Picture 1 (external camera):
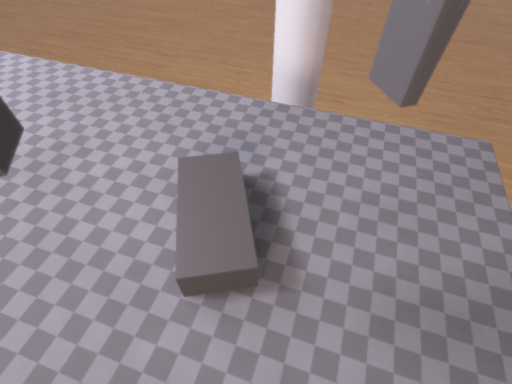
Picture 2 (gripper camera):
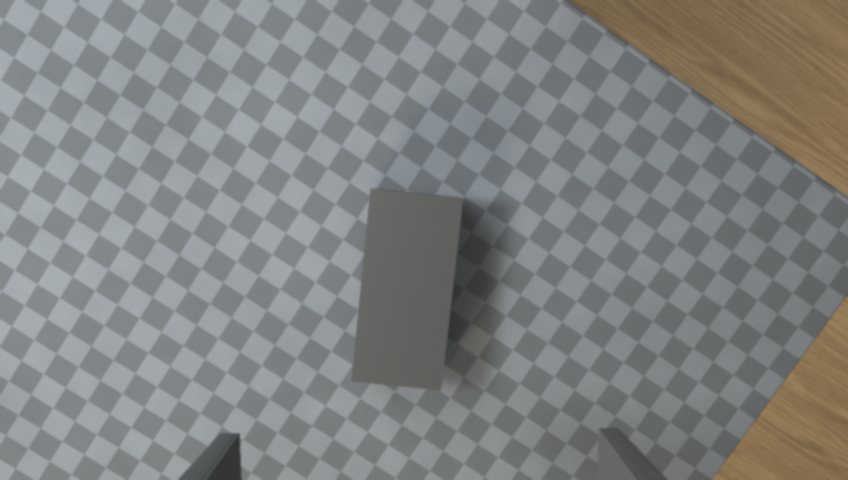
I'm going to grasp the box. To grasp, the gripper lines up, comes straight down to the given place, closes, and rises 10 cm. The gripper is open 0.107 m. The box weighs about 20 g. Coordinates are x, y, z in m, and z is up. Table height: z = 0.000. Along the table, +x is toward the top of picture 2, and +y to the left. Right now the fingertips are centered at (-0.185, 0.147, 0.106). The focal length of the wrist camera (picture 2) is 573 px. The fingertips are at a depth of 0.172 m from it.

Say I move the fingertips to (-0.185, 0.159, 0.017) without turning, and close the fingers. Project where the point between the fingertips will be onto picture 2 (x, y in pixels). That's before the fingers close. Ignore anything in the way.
(393, 366)

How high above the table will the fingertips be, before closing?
0.017 m

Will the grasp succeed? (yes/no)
yes

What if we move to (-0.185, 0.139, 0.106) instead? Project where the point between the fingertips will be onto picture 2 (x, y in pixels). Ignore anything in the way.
(446, 460)

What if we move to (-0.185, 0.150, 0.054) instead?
(412, 396)

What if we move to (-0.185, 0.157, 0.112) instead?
(384, 471)

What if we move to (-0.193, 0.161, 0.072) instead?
(379, 435)

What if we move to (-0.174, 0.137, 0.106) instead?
(452, 424)

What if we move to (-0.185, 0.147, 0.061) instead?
(419, 403)
